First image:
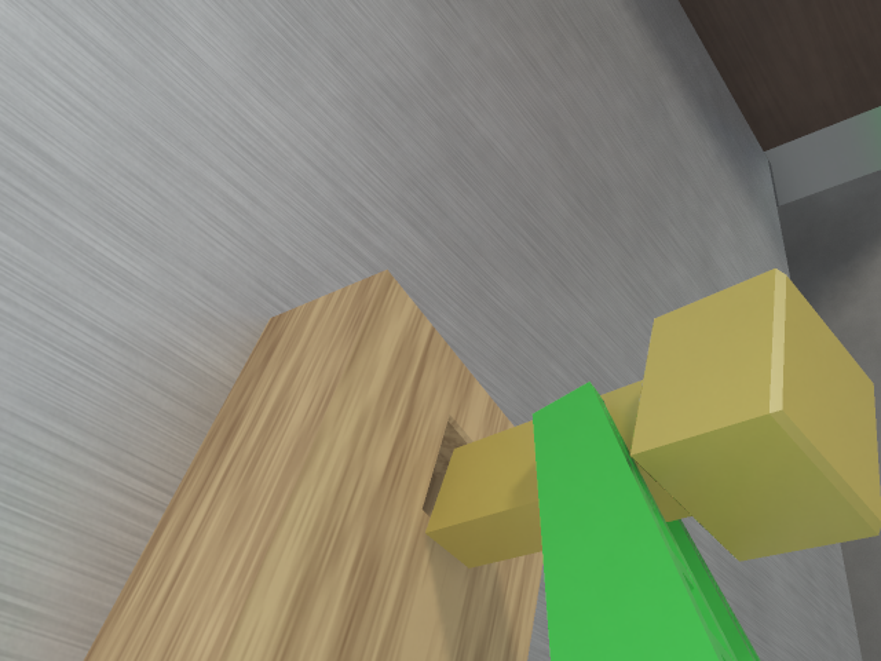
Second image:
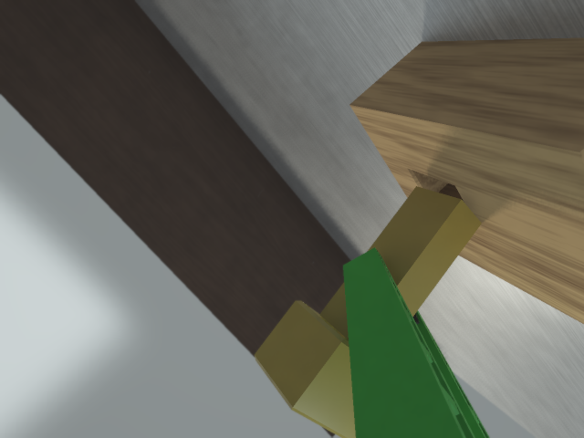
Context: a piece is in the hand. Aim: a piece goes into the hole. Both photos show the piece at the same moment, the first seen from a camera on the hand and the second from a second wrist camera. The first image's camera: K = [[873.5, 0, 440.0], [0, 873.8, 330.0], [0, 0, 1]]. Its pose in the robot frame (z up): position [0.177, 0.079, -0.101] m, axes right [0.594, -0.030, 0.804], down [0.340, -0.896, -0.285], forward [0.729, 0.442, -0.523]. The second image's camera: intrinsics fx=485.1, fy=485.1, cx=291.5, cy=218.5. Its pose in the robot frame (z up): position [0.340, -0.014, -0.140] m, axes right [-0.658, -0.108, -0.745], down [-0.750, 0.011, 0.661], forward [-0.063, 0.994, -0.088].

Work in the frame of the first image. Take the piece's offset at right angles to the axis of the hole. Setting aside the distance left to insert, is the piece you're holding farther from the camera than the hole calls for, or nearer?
Nearer
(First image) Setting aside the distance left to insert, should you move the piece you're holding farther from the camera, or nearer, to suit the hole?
Farther
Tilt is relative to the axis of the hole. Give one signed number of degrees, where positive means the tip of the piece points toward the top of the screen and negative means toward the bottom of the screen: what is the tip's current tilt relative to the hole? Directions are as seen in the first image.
-3
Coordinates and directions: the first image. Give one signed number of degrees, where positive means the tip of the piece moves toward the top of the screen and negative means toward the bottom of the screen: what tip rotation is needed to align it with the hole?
3
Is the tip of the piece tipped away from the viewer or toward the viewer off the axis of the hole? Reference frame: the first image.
away
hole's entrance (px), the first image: (459, 484)
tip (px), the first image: (461, 507)
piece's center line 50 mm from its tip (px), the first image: (704, 433)
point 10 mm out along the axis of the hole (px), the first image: (504, 473)
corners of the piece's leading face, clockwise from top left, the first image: (454, 448), (494, 483), (469, 568), (424, 533)
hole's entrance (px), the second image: (440, 194)
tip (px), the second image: (447, 204)
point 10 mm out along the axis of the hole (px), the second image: (415, 217)
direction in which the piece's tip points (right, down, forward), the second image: [0.61, -0.79, 0.08]
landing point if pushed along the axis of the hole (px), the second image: (452, 199)
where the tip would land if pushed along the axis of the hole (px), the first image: (453, 508)
